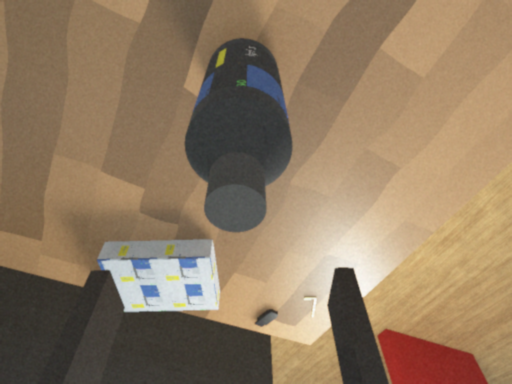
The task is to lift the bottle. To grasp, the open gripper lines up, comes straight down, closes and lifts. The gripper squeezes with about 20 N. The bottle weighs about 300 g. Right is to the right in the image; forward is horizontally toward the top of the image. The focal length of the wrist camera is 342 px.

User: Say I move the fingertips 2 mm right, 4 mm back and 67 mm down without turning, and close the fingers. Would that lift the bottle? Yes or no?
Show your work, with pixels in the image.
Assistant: Open fingertips: (167, 179) and (308, 178)
Their height above the table: 156 mm
Way in: clear.
The fingers overlap it by 22 mm from their tips.
Width at the pads: 27 mm
Once gripped, the pads press on it head-on.
Weight: about 300 g
Center of mass: (241, 111), 2 mm horizontally from the middle of where it's gripped
The pads can hold that.
Answer: Yes
